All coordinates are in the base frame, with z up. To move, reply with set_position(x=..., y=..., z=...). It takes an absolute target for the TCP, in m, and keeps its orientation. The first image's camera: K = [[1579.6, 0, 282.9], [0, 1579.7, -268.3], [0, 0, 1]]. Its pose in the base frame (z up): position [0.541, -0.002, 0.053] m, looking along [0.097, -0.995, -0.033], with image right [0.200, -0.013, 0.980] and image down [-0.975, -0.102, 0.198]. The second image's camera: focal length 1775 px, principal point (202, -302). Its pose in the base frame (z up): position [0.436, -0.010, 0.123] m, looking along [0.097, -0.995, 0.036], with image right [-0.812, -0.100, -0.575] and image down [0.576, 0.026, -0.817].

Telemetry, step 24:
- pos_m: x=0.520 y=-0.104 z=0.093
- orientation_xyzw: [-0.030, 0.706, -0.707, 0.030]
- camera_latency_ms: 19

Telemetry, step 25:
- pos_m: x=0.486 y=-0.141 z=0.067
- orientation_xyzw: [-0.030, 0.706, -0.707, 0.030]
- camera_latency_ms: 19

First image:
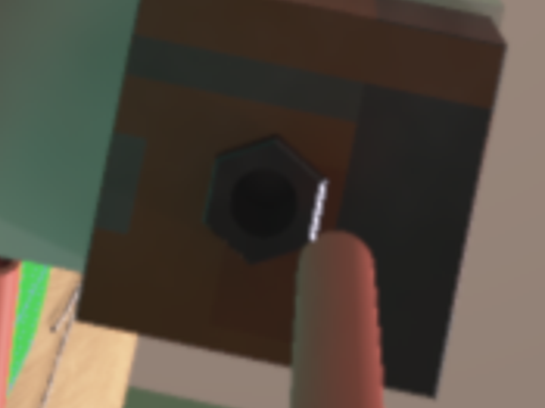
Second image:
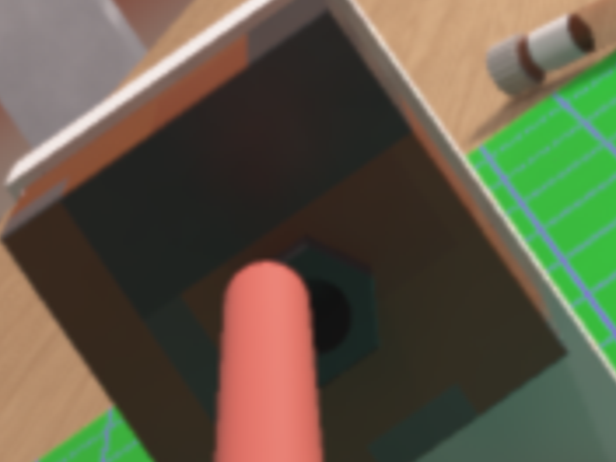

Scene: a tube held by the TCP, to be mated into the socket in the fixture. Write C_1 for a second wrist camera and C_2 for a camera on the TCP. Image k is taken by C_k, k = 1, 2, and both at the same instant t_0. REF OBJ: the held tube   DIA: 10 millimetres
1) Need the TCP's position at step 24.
x=0.520 y=-0.104 z=0.093

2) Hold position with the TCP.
set_position(x=0.486, y=-0.141, z=0.067)
